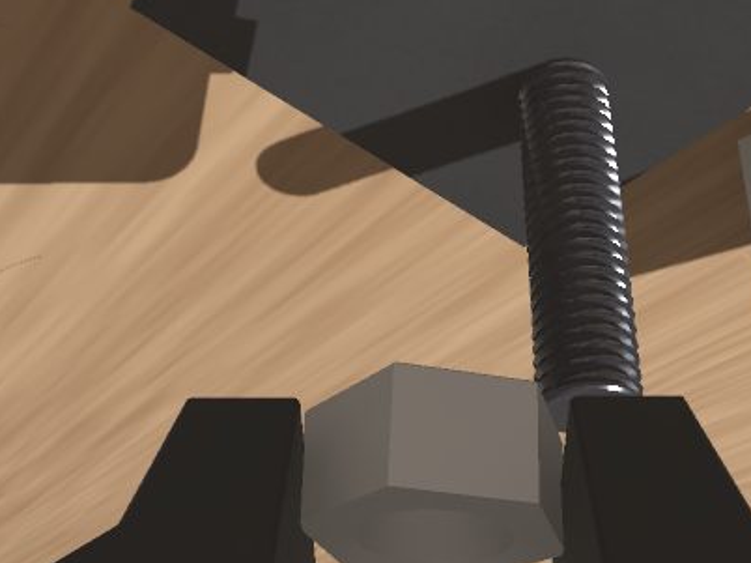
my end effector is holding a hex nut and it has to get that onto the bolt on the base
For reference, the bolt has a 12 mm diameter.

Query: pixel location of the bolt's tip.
[589, 413]
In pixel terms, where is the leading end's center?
[437, 425]
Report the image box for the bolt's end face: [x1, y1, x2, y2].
[537, 387, 643, 436]
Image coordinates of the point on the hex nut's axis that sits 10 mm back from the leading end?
[433, 537]
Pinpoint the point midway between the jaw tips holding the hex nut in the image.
[434, 496]
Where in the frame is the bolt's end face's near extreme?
[591, 387]
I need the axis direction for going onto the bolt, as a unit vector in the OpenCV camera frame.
[0.00, -0.91, 0.41]
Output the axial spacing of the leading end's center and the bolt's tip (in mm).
12.9 mm
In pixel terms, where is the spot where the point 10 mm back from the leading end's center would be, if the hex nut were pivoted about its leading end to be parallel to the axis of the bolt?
[438, 537]
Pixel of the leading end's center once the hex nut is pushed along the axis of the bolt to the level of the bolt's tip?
[435, 295]
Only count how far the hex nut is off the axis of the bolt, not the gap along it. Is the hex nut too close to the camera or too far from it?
Too close
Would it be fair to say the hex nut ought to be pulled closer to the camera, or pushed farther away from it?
pushed
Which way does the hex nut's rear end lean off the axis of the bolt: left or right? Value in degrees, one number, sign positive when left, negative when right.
2
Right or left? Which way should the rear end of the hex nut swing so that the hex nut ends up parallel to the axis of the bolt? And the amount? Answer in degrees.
right, 2 deg
